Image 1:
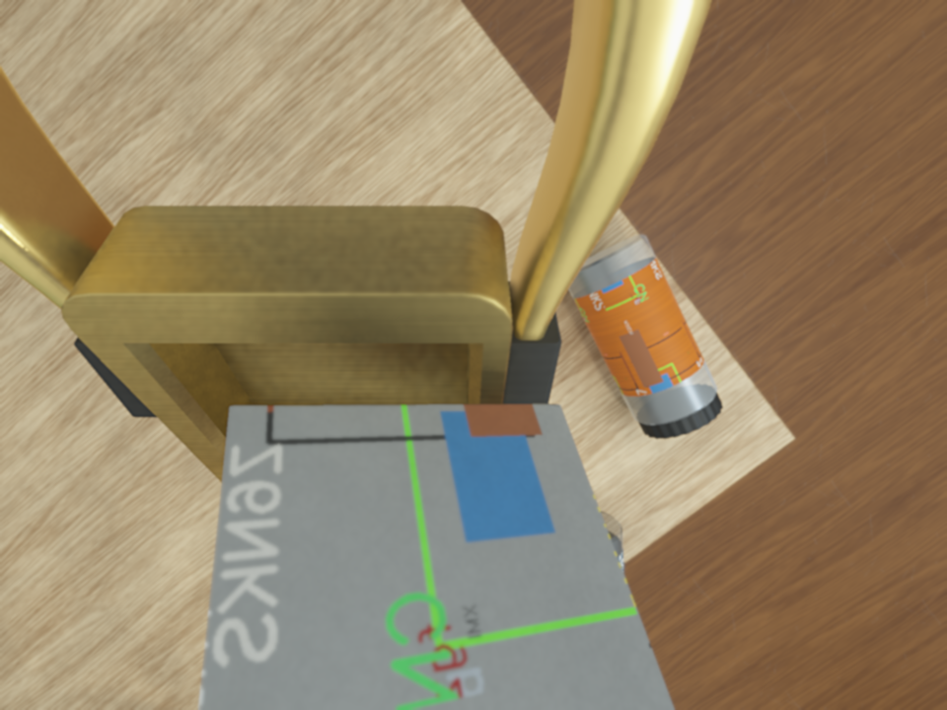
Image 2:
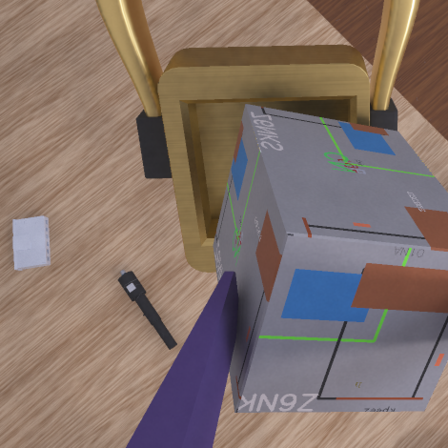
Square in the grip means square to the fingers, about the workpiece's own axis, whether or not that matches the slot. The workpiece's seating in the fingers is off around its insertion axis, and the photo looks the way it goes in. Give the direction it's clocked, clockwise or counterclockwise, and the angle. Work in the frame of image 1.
clockwise, 17°
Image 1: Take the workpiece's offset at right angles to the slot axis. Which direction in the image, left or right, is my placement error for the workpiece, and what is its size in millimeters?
Right, 10 mm
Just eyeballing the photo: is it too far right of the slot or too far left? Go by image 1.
It's too far right.
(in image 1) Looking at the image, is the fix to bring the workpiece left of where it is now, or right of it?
The fix is to bring it left.
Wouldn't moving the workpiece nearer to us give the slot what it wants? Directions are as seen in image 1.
No
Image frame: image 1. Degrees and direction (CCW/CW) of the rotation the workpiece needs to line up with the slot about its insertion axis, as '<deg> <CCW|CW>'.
17 CCW
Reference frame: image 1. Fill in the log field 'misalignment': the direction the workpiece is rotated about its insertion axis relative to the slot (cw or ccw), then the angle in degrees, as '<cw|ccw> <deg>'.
cw 17
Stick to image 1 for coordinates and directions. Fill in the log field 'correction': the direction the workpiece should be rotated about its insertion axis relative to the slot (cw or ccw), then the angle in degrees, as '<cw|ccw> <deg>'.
ccw 17
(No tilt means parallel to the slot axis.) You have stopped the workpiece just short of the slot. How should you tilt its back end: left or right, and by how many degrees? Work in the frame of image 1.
Left, 11°
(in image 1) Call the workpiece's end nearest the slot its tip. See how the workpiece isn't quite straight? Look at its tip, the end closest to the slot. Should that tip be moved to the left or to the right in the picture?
Right
